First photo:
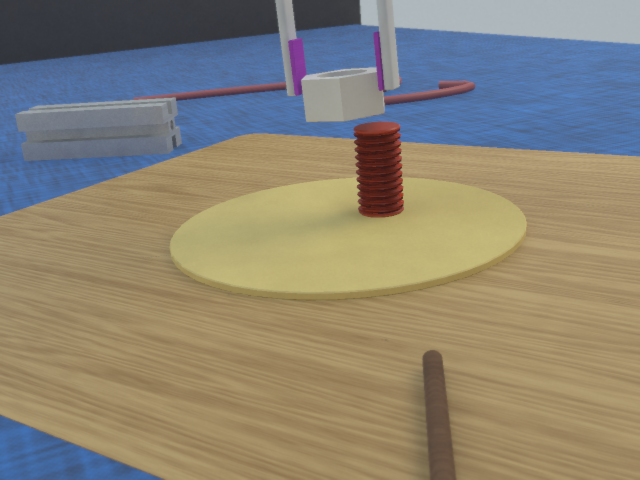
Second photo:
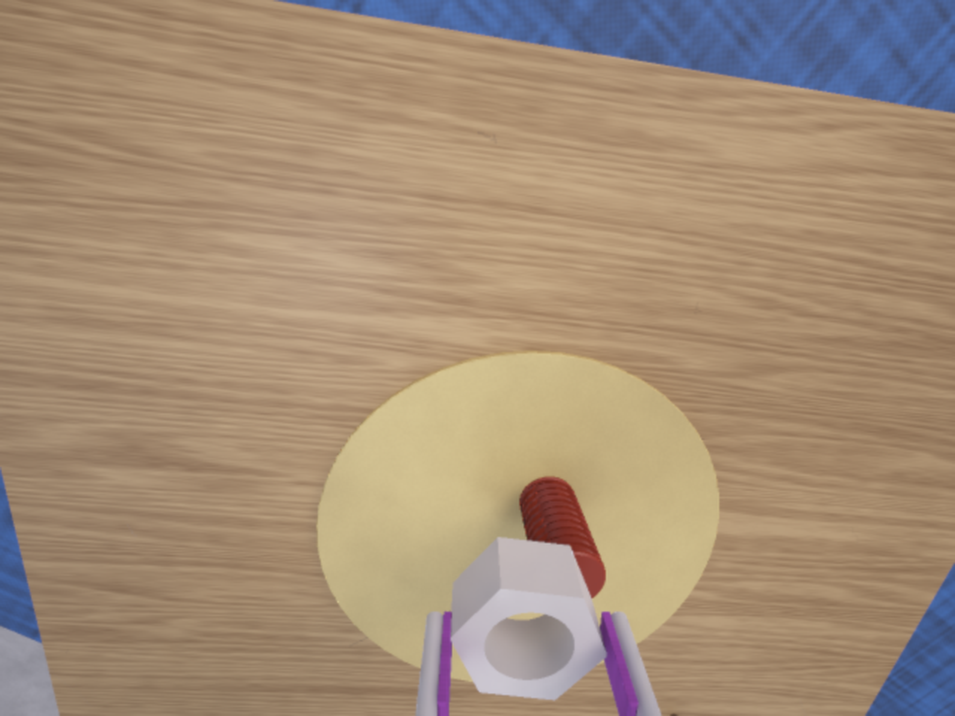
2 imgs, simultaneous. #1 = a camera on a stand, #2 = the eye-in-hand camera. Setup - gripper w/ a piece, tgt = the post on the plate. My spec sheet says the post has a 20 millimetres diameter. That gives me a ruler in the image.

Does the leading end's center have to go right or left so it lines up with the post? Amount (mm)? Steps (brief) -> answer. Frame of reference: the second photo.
Leading end at [522, 589], post at [572, 581]
Gap along the axis ≈ 4.2 mm
Pushed straight on, it lands at [520, 577]
Its miss has a component of 49.4 px left
Scale that way ≈ 3.67 px/mm
Offset = 49.4 / 3.67 = 13.5 mm
Final answer: right, 13.5 mm

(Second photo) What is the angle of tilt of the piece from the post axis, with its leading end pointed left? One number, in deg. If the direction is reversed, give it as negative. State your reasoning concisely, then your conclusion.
Leading end at [522, 589]
10 mm back along its center line: [526, 621]
If it were straight, that would be at [528, 622]
The difference has a component of 1.9 px left
At about 4.09 px/mm, that's 1.9 / 4.09 = 0.5 mm
Its rear end leans asin(0.5 / 10) = 3° that way, so its leading end points right
Final answer: -3

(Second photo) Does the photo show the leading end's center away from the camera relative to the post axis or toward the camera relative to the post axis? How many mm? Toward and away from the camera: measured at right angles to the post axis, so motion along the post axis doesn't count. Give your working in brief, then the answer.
The second photo: leading end at [522, 589], post at [572, 581]
The first photo: leading end at [346, 114], post at [376, 126]
Let g be the gap along the axis, d the offset away from the second photo's camera, and s the offset to the right in the second photo
s ≈ -13.5 mm
In the second photo it looks -1.2 mm out along the axis: 0.73 g + 0.69 d + 0.04 s = -1.2
In the first photo it looks 5.6 mm out along the axis: 0.98 g - 0.19 d - 0.03 s = 5.6
Solving: g = 4.2 mm, d = -5.4 mm
Final answer: toward, 5.4 mm
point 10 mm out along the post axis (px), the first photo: [375, 101]
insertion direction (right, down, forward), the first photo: [0.08, 0.94, 0.32]
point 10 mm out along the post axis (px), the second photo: [581, 611]
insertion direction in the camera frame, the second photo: [-0.05, -0.35, 0.94]
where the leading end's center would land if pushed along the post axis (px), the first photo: [346, 124]

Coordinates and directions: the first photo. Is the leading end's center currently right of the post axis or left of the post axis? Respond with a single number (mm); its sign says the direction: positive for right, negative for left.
-12.3

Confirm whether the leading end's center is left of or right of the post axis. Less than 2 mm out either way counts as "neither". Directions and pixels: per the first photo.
left
